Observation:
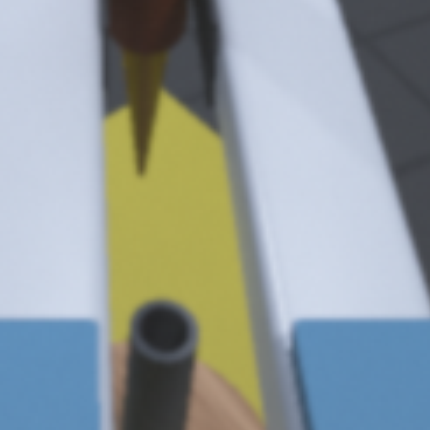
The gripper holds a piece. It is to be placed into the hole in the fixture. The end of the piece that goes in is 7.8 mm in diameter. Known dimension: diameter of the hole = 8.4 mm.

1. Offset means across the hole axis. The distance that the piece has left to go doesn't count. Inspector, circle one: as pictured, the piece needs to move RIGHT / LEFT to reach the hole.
Right

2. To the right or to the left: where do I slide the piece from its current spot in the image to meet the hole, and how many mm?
To the right, 6.3 mm

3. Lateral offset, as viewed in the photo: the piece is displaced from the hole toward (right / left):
Left

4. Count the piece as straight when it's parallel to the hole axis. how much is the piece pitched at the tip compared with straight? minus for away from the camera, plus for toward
-18°

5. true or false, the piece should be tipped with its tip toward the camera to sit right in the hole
true

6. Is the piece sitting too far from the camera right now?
Yes

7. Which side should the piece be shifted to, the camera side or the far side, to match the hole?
The camera side, 23.9 mm.
